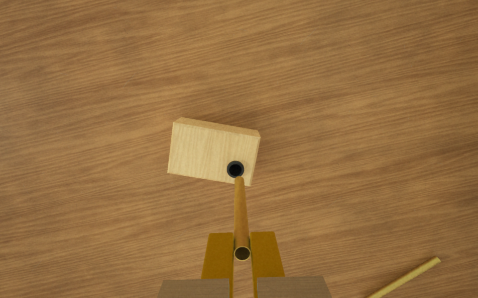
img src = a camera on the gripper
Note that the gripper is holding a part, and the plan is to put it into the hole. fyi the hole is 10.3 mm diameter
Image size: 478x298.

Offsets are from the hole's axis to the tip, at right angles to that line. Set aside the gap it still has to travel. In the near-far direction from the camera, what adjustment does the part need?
Move it nearer the camera.
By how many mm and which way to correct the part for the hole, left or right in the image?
3 mm left
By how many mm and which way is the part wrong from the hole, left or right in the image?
3 mm right
